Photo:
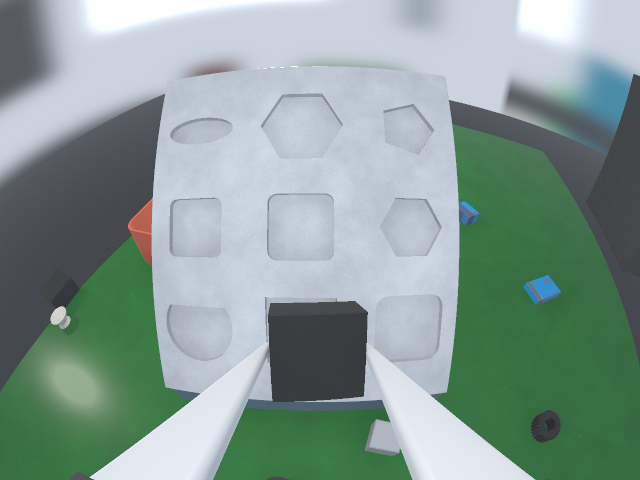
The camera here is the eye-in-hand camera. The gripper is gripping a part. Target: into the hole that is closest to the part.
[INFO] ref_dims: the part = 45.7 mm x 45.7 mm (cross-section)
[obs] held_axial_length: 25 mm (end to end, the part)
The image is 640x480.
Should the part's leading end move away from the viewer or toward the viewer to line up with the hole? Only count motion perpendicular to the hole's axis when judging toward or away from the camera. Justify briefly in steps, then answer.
Leading end at [313, 342], hole at [301, 332]
Gap along the axis ≈ 30.7 mm
Pushed straight in, it lands at [314, 326]
Its miss has a component of 7.9 px toward the viewer
Scale that way ≈ 1.43 px/mm
Offset = 7.9 / 1.43 = 5.5 mm
So: away
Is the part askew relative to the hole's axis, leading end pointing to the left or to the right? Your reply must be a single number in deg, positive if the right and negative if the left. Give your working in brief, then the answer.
Leading end at [313, 342]
20 mm back along its center line: [317, 356]
If it were straight, that would be at [312, 356]
The difference has a component of 5.2 px to the right
At about 2.07 px/mm, that's 5.2 / 2.07 = 2.5 mm
Its back end leans asin(2.5 / 20) = 7° that way, so its leading end points to the left
So: -7
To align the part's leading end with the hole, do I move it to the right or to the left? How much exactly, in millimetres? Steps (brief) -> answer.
Leading end at [313, 342], hole at [301, 332]
Gap along the axis ≈ 30.7 mm
Pushed straight in, it lands at [314, 326]
Its miss has a component of 12.3 px to the right
Scale that way ≈ 1.53 px/mm
Offset = 12.3 / 1.53 = 8.0 mm
So: left, 8.0 mm
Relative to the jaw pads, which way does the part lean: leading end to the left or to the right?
left
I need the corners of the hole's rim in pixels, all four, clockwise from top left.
[264, 297], [337, 297], [336, 364], [267, 363]
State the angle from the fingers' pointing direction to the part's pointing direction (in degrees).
7°
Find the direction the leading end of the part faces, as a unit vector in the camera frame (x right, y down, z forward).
[-0.13, 0.00, 0.99]
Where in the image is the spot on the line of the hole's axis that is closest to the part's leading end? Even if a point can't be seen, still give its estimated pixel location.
[297, 349]
